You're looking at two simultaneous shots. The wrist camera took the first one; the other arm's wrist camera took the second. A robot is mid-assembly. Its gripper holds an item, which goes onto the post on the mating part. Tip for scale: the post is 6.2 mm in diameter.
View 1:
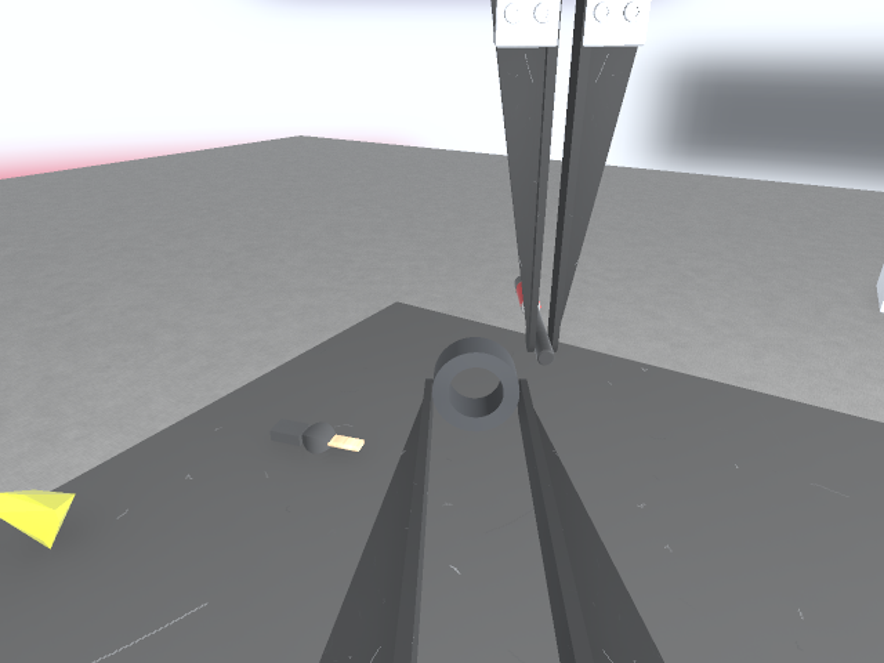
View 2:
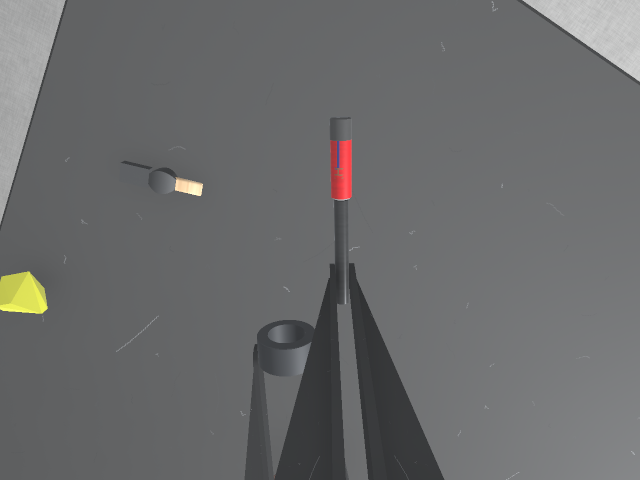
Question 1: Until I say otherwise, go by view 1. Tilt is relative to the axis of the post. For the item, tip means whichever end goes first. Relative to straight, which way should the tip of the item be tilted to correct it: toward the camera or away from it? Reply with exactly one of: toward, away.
toward
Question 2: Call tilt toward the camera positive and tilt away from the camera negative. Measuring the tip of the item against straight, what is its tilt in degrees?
-4°
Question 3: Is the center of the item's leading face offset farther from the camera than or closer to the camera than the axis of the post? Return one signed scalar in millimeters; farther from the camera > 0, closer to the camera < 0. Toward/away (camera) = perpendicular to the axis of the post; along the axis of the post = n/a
-6
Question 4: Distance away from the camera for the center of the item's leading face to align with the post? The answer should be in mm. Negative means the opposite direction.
6
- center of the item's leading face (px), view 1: (474,374)
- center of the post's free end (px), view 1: (546,358)
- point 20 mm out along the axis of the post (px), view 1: (554,386)
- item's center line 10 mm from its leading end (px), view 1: (475,388)
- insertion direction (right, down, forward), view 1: [0.02, -0.41, 0.91]
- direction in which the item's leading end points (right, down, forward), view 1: [0.03, -0.34, 0.94]
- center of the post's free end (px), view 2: (342,302)
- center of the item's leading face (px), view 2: (286,333)
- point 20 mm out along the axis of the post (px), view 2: (342,340)
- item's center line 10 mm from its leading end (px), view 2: (287,352)
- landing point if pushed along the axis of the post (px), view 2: (284,304)
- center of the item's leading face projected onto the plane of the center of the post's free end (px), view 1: (473,354)
